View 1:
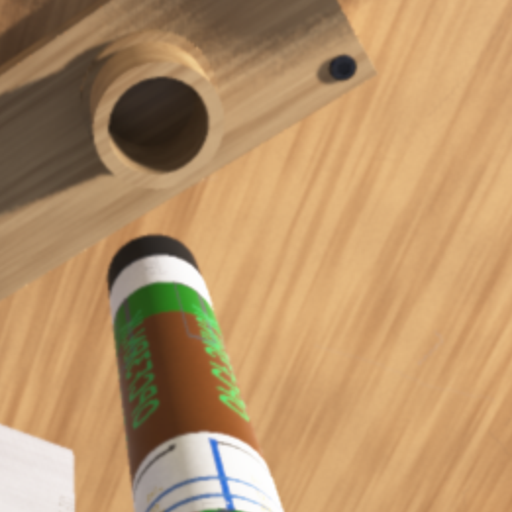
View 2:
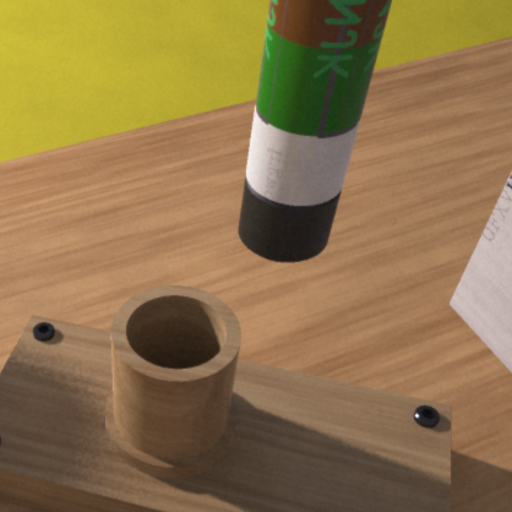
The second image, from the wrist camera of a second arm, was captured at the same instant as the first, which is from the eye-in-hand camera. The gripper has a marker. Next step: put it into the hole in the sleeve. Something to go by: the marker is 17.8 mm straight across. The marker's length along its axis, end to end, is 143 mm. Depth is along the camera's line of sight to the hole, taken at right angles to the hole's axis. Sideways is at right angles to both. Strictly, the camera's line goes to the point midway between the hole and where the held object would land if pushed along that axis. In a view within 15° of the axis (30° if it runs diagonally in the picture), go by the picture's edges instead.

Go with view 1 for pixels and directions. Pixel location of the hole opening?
(158, 126)
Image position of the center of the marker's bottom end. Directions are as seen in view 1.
(152, 275)
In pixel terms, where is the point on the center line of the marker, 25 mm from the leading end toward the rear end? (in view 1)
(162, 321)
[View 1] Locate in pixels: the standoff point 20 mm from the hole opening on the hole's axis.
(167, 150)
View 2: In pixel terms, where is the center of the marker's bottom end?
(282, 236)
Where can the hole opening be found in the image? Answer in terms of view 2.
(176, 330)
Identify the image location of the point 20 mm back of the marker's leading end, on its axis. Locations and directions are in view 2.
(299, 149)
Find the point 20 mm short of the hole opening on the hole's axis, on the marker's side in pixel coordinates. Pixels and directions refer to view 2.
(181, 251)
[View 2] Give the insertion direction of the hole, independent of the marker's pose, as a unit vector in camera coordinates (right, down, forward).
[0.01, 0.65, 0.76]
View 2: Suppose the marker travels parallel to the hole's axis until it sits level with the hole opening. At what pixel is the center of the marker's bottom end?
(275, 267)
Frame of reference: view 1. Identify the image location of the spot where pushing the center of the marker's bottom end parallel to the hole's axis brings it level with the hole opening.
(149, 261)
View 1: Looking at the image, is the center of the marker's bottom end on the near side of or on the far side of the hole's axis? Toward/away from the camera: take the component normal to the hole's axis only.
Far side
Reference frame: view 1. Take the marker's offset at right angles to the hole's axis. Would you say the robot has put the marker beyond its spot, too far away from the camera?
Yes
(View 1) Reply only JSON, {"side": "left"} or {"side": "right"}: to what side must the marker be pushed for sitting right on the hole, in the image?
{"side": "right"}
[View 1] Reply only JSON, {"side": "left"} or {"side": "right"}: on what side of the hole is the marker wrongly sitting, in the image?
{"side": "left"}
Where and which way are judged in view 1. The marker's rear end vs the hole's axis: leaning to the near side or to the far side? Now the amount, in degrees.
0°
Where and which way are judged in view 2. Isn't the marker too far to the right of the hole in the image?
Yes
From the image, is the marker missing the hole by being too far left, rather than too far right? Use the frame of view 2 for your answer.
No
